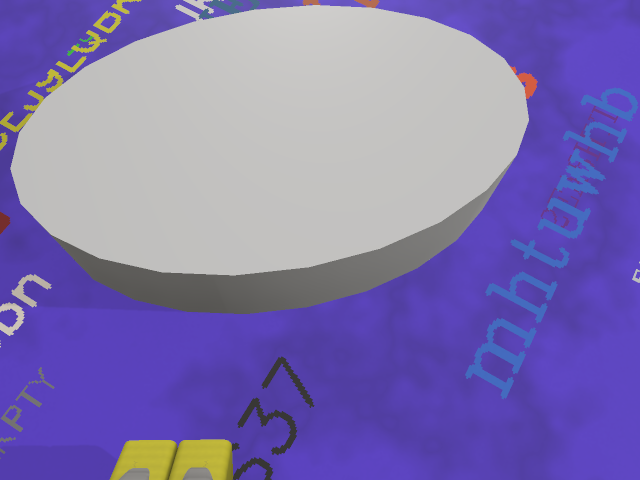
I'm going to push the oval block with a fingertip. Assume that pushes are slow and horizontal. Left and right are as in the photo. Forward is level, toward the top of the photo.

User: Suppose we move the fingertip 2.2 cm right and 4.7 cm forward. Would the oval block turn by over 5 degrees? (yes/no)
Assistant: yes
